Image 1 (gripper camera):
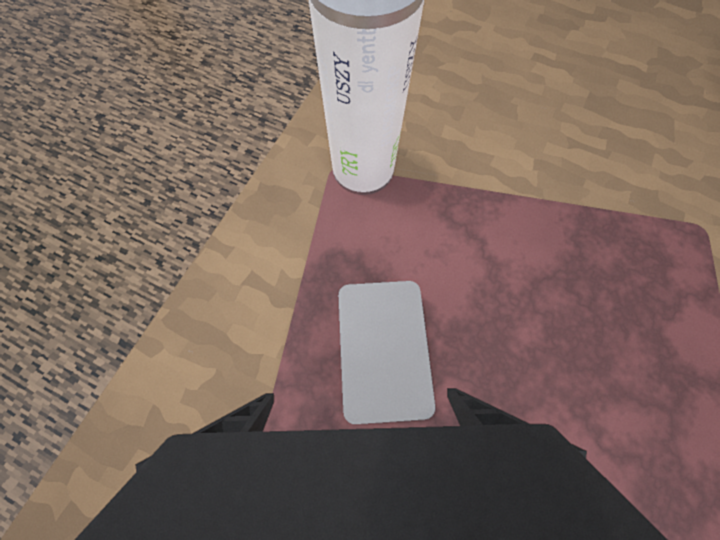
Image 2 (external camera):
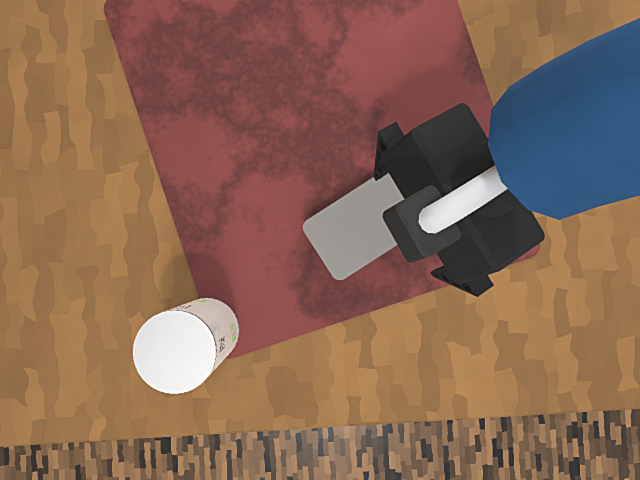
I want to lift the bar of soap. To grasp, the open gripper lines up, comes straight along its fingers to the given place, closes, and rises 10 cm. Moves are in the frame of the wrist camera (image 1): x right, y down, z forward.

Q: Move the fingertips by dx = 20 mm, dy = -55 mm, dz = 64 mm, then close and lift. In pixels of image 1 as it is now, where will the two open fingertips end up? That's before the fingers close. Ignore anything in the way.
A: [333, 271] and [448, 268]

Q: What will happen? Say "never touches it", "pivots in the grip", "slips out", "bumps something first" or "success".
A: never touches it
